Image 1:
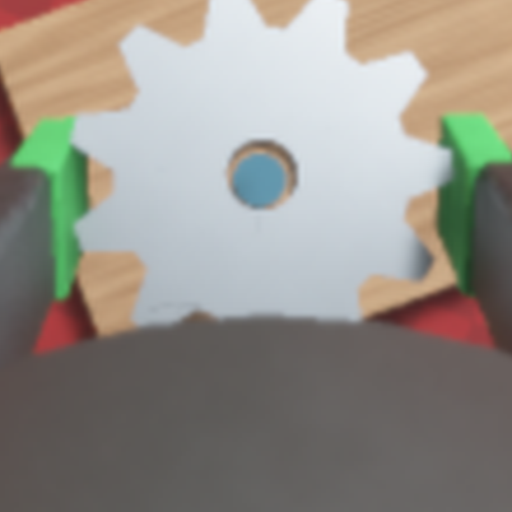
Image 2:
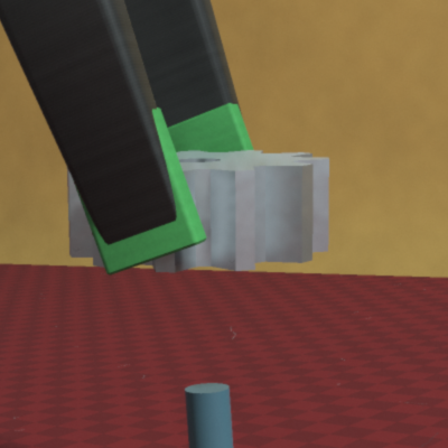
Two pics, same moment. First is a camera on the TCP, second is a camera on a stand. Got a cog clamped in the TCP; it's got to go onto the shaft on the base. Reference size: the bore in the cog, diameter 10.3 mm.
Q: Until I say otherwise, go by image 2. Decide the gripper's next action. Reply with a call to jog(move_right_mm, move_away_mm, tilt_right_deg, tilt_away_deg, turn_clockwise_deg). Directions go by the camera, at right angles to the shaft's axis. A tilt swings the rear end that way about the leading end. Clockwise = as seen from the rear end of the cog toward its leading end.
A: jog(-0.1, 0.0, -3, 3, 0)
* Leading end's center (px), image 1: (259, 181)
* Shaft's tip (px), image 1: (259, 180)
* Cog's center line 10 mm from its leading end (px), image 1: (260, 178)
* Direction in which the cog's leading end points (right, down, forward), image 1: [-0.04, 0.05, 1.00]
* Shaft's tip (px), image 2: (206, 388)
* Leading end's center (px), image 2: (197, 250)
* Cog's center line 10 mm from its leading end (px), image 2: (197, 204)
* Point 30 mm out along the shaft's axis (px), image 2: (197, 252)
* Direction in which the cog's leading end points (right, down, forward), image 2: [0.03, 0.98, 0.19]
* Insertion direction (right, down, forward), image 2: [0.09, 0.99, 0.14]
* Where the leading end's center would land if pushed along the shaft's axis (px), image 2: (207, 388)
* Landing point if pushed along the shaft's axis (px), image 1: (259, 179)
